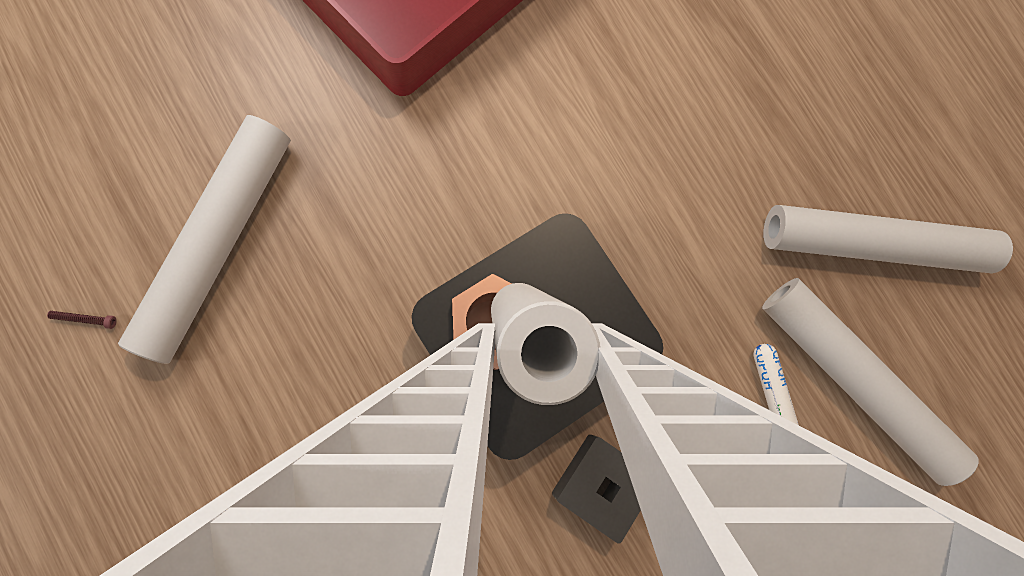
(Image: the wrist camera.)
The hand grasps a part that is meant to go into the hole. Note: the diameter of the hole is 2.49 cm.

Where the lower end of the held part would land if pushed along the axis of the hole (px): (515, 314)
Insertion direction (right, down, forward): [-0.08, 0.16, 0.98]
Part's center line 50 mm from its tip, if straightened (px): (532, 291)
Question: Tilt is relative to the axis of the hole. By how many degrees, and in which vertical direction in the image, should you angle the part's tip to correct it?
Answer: 12° down
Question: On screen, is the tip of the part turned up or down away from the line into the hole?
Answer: up
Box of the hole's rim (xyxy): [465, 292, 523, 349]
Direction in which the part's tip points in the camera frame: [-0.04, -0.04, 1.00]
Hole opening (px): (494, 320)
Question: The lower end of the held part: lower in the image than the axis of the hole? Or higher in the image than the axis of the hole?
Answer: Higher
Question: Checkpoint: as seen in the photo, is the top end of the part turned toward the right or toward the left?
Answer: left
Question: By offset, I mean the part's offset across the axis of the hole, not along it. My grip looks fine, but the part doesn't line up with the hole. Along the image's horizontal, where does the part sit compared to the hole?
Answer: To the right of it.
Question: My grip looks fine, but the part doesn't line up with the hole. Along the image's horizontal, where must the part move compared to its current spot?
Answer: To the left of it.
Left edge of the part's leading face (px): (491, 310)
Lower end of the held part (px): (518, 310)
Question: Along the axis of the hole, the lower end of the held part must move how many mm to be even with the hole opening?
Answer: Can't tell exactly when looking along the axis: about 0 to 26 mm. A side view would help.
